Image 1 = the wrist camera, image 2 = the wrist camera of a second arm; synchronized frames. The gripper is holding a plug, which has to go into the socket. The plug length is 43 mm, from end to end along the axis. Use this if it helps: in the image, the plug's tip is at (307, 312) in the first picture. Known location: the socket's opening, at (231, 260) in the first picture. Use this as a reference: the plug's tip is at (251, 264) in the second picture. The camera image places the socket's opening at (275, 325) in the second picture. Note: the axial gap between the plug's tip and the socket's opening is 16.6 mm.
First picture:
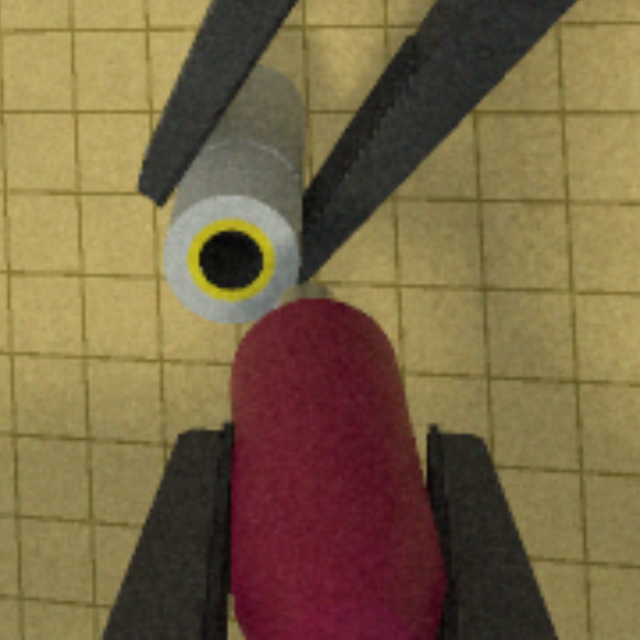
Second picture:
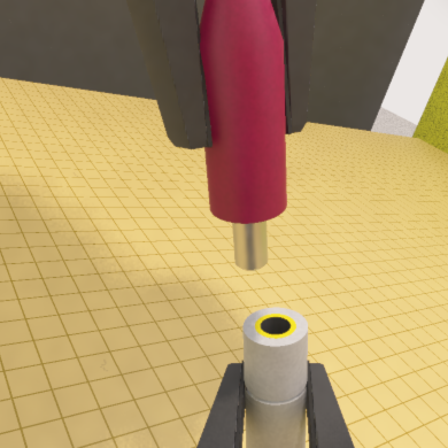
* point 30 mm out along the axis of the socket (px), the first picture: (205, 452)
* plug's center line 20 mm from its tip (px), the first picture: (322, 443)
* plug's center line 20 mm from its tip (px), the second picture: (245, 151)
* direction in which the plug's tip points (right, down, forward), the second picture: [0.03, 0.92, 0.40]
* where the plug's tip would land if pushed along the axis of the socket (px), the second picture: (253, 349)
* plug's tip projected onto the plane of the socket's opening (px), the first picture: (310, 221)

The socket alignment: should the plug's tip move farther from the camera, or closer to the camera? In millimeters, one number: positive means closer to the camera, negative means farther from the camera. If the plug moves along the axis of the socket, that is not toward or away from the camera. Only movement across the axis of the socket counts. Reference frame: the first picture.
-4.3

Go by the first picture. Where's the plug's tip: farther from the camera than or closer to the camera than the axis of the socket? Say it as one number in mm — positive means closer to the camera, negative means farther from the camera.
4.3

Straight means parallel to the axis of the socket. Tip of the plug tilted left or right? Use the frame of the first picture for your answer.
Left

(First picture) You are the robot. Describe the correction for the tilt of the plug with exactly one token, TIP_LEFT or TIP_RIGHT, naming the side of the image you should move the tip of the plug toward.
TIP_RIGHT

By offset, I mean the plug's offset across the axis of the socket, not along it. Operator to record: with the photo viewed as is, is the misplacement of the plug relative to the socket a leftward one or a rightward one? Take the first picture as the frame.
Rightward

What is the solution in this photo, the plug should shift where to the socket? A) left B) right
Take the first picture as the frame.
A

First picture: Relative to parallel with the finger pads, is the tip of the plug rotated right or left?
left

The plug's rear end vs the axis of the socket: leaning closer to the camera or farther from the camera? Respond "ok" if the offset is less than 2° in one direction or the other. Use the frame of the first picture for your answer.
closer

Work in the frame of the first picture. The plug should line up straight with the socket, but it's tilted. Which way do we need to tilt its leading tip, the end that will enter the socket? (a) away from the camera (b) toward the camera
b

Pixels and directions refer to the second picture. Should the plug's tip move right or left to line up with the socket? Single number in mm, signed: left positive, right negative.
-4.1

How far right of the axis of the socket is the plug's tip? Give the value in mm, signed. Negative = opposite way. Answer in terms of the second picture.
-4.1
